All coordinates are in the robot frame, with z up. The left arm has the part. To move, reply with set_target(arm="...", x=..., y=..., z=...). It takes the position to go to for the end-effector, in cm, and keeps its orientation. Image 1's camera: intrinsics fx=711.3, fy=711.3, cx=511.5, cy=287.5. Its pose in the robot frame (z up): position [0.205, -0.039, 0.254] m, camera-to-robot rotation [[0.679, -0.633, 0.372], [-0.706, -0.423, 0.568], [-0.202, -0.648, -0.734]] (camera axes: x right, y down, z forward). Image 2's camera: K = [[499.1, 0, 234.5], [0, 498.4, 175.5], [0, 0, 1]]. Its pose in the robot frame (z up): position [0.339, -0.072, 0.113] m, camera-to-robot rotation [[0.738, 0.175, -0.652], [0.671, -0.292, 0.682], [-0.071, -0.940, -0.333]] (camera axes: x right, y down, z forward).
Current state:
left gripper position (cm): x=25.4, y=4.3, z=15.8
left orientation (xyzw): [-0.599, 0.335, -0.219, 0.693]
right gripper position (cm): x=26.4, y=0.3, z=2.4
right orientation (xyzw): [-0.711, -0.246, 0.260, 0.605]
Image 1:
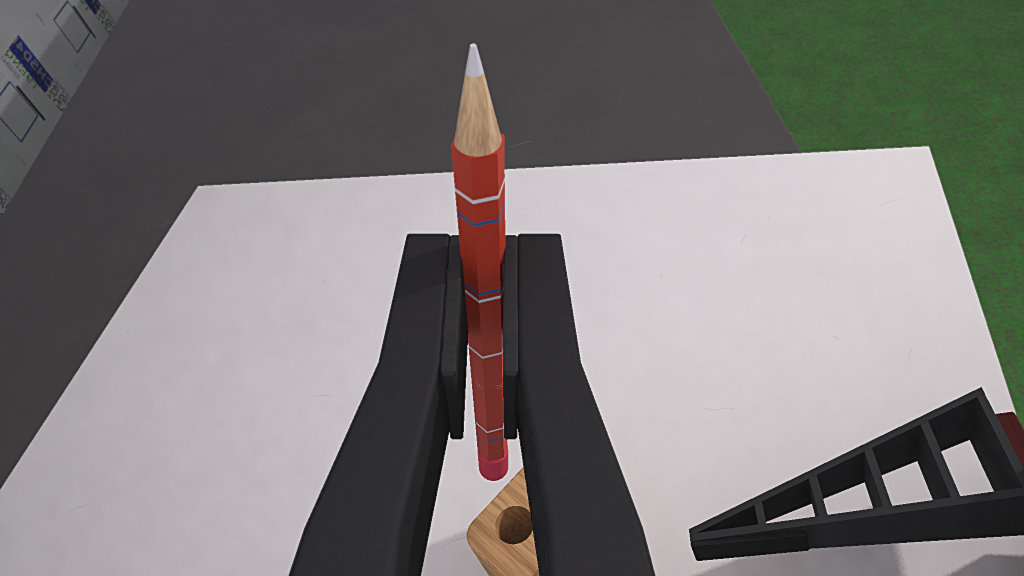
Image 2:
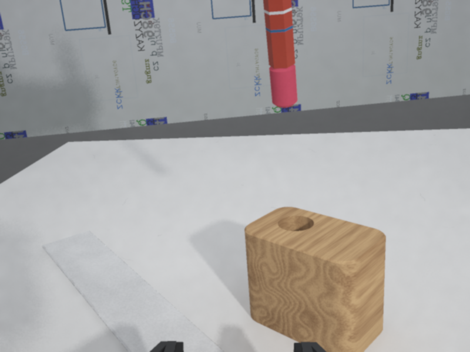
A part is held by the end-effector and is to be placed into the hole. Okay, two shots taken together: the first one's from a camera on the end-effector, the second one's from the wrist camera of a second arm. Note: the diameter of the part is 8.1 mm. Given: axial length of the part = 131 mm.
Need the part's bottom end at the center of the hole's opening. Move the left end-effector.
set_target(arm="left", x=25.4, y=4.7, z=11.4)

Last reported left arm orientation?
[-0.599, 0.335, -0.219, 0.693]
